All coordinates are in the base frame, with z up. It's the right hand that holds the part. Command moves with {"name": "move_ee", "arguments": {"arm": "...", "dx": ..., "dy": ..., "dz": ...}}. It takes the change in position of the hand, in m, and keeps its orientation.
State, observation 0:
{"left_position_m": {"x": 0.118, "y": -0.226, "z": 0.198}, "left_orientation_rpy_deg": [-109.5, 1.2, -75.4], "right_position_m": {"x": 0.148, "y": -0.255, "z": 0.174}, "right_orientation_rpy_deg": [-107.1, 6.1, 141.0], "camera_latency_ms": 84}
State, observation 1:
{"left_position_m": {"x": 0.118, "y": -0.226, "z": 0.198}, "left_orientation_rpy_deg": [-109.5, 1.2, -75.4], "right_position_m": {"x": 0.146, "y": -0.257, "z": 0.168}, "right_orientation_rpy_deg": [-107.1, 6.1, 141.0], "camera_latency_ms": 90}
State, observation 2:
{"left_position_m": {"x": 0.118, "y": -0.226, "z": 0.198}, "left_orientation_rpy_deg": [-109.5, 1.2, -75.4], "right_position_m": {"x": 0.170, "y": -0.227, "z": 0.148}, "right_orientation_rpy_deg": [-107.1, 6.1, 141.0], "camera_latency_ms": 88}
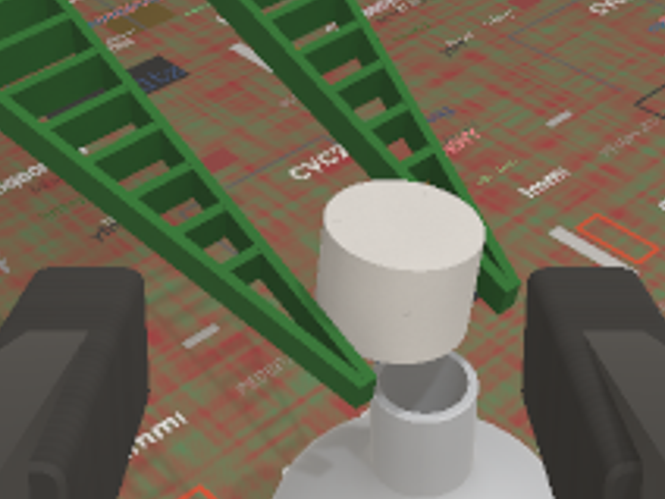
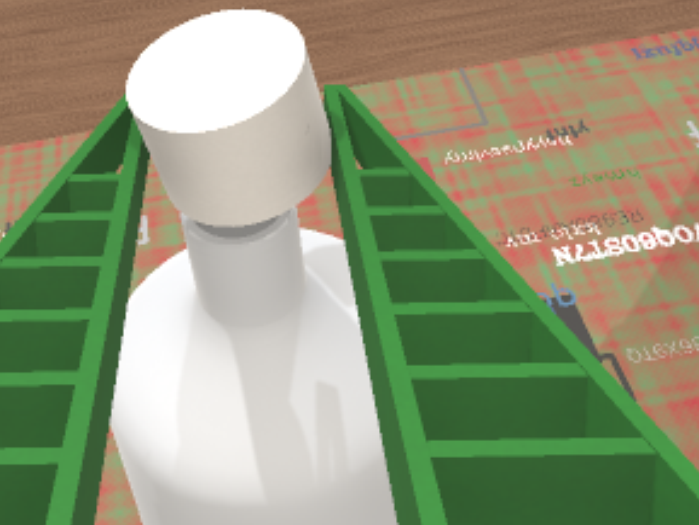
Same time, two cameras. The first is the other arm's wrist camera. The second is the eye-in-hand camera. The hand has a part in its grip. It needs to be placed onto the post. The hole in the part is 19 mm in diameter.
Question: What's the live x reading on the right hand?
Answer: 0.170 m

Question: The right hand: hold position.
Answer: {"name": "move_ee", "arguments": {"arm": "right", "dx": 0.000, "dy": 0.000, "dz": 0.000}}

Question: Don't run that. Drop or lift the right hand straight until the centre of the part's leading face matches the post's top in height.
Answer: {"name": "move_ee", "arguments": {"arm": "right", "dx": 0.000, "dy": 0.000, "dz": -0.012}}

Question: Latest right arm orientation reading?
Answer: [-107.1, 6.1, 141.0]
